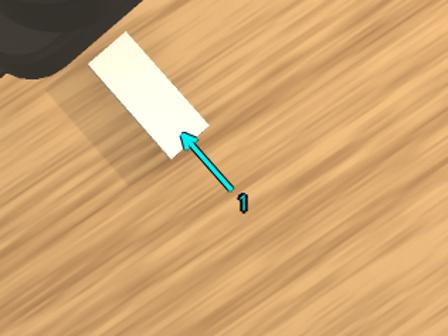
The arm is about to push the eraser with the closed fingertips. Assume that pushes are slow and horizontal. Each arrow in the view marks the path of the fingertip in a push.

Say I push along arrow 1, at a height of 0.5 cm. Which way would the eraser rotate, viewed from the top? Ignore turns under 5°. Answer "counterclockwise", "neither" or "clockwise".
neither
